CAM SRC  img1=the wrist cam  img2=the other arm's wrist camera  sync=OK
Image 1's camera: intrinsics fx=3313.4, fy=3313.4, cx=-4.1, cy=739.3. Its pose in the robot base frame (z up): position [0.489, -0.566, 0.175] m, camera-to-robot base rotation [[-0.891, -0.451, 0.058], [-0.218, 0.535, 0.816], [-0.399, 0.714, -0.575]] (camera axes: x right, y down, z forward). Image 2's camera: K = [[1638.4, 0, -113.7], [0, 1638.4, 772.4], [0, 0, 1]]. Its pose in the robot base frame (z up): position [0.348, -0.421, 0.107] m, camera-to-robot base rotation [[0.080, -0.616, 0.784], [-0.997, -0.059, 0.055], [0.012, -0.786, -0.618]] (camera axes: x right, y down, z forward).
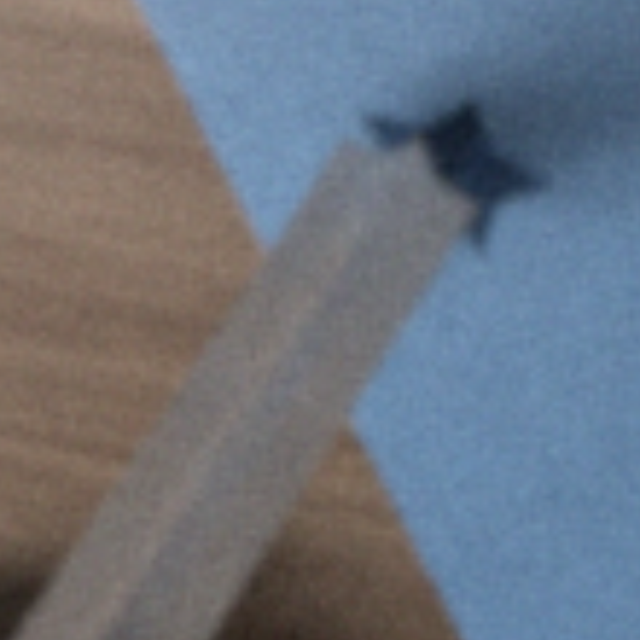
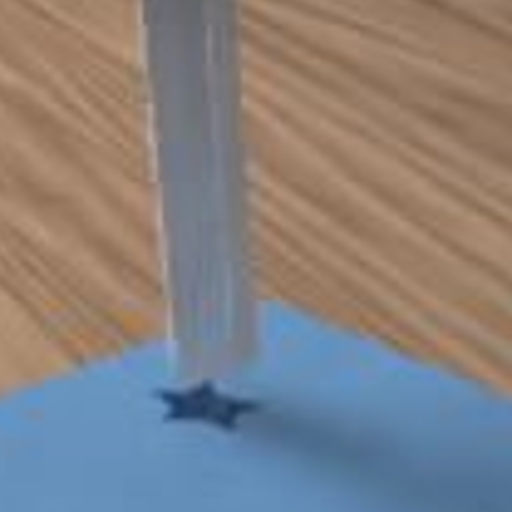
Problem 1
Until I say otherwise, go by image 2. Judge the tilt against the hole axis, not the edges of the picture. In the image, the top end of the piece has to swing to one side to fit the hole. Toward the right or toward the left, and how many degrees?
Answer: Toward the right, 12°
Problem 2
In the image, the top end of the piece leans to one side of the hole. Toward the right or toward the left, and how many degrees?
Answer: Toward the left, 12°
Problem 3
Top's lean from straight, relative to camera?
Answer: 3° away from the camera.
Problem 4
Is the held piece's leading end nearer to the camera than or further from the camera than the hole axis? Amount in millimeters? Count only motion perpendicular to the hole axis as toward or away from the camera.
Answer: 2 mm further
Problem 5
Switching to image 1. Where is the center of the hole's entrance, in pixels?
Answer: [448, 174]
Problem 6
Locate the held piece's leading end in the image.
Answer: [405, 186]
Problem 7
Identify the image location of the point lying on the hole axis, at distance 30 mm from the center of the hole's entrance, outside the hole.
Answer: [253, 549]
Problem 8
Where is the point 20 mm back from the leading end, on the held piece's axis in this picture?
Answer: [230, 461]
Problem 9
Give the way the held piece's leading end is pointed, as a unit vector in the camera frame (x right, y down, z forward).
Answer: [0.50, -0.77, 0.39]
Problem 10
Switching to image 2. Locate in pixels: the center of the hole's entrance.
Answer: [205, 404]
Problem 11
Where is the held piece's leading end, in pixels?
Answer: [212, 368]
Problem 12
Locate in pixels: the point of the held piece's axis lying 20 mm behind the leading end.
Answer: [194, 149]
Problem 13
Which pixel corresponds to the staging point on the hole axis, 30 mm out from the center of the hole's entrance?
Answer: [253, 68]
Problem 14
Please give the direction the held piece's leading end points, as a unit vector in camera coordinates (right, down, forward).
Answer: [0.19, 0.82, 0.54]
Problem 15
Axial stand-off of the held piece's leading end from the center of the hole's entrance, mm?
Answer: 3 mm
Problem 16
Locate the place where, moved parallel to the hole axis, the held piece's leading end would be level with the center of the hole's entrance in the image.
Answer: [208, 396]
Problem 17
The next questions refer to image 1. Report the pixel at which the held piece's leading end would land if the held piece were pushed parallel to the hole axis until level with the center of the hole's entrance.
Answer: [421, 154]
